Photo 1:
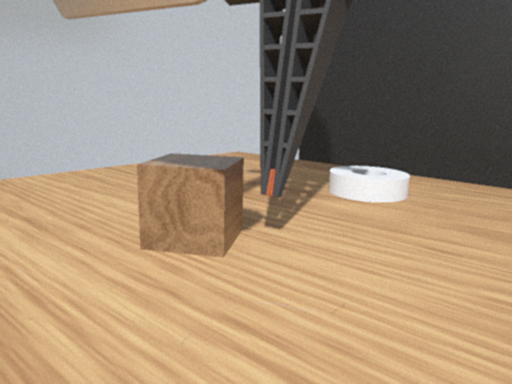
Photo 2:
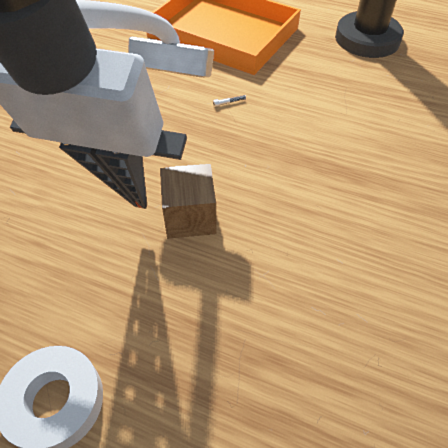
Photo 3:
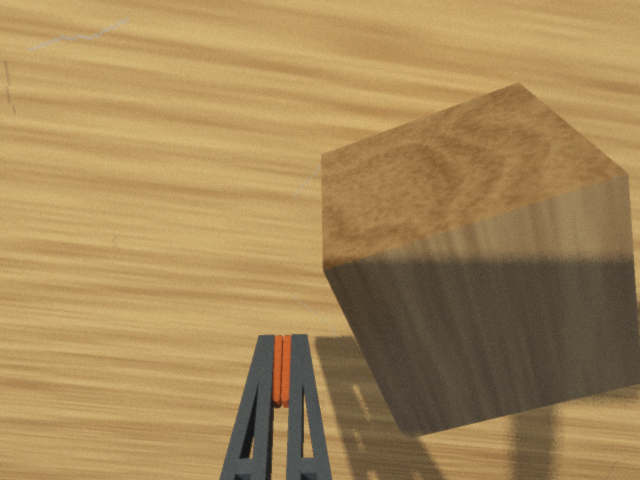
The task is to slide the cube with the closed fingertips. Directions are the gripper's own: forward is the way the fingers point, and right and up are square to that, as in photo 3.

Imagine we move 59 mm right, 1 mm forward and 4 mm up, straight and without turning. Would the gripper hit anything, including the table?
Yes

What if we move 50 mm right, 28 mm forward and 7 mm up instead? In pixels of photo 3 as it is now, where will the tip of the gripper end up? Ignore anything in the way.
[485, 222]

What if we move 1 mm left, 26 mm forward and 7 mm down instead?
[287, 266]

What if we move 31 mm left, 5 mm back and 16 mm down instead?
[161, 392]

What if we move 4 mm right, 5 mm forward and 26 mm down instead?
[306, 372]

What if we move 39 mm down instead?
[294, 407]

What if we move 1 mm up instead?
[283, 337]
